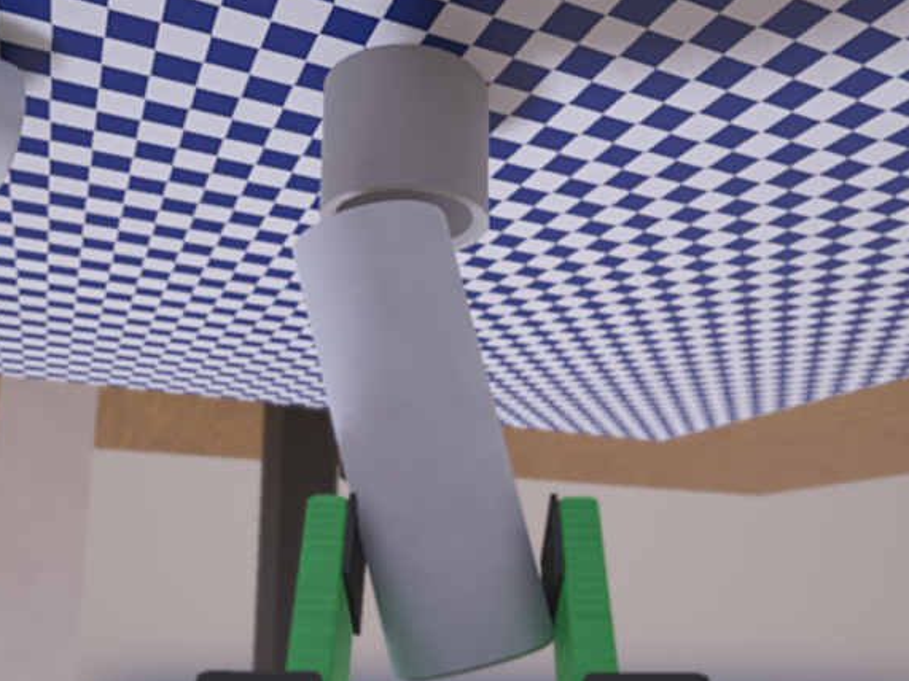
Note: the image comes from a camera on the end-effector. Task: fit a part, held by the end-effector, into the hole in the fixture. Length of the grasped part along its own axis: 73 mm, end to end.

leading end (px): (370, 237)
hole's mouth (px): (404, 224)
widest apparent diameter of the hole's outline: 138 px
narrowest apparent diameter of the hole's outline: 58 px
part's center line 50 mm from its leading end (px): (441, 522)
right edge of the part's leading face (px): (445, 221)
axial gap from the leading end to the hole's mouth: 12.6 mm
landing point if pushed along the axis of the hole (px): (371, 168)
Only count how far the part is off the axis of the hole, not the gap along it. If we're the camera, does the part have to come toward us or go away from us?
away from us
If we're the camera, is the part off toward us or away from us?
toward us
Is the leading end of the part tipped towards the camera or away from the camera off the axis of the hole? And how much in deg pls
towards, 1.5 deg
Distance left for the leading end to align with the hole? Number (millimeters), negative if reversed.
-6.3
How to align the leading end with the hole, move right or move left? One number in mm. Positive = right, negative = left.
6.3
